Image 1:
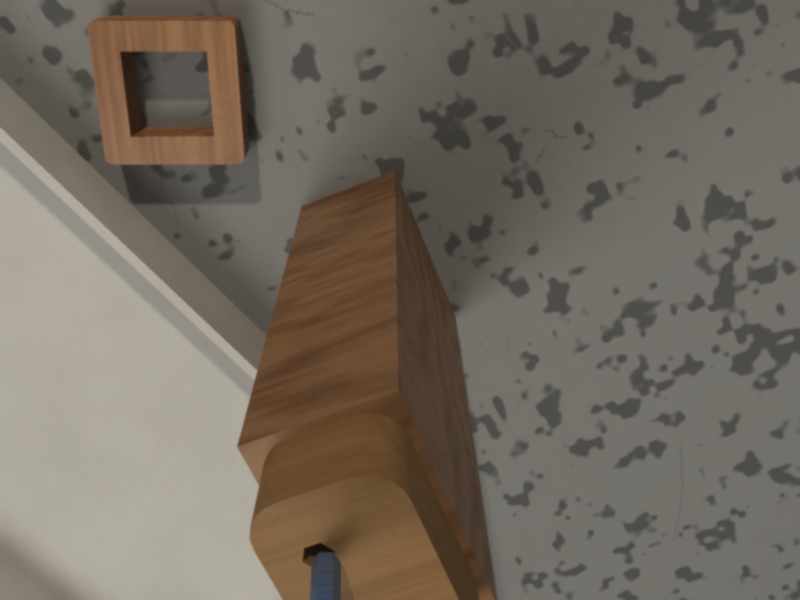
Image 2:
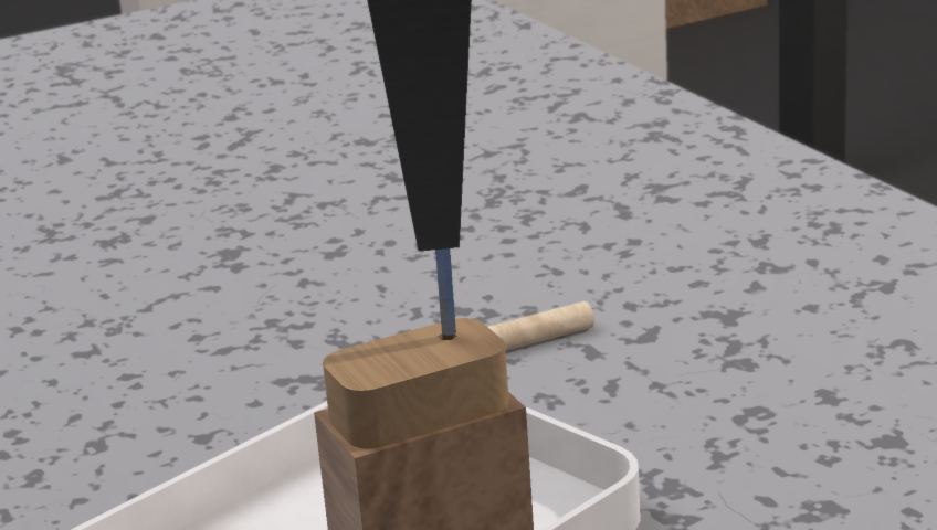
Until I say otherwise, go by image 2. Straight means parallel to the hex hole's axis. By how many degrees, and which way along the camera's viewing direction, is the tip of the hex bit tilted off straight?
3° away from the camera

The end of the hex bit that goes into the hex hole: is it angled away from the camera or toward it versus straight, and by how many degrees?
Away from the camera, 3°

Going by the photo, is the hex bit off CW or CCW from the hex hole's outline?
It's off 22° CW.

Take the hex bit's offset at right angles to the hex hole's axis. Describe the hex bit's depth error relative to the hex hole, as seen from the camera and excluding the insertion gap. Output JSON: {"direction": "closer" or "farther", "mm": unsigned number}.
{"direction": "closer", "mm": 1.1}

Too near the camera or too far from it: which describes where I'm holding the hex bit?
Too near the camera.
